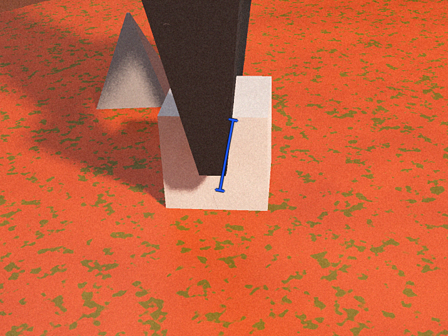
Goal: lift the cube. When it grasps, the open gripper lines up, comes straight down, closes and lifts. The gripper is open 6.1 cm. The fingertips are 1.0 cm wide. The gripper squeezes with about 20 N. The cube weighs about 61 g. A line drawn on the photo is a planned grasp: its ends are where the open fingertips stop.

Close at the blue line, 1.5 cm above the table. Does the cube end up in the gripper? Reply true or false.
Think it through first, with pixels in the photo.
Open fingertips: [219, 190] and [233, 119]
Way in: clear.
The fingers overlap it by 2.6 cm from their tips.
Width at the pads: 4.0 cm
Once gripped, the pads press on it head-on.
Weight: about 61 g
Center of mass: [220, 140], 0.3 cm horizontally from the middle of where it's gripped
The pads can hold that.
Answer: true
